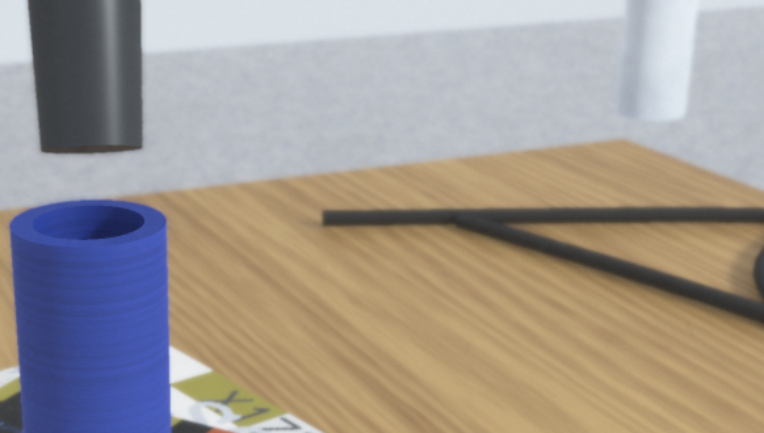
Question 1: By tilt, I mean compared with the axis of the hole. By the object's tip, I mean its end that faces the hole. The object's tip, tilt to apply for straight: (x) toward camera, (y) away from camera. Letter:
y
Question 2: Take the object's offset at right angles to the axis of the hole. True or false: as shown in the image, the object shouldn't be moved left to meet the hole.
False
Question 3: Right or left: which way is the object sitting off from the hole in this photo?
right
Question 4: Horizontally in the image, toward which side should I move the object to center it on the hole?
The left.
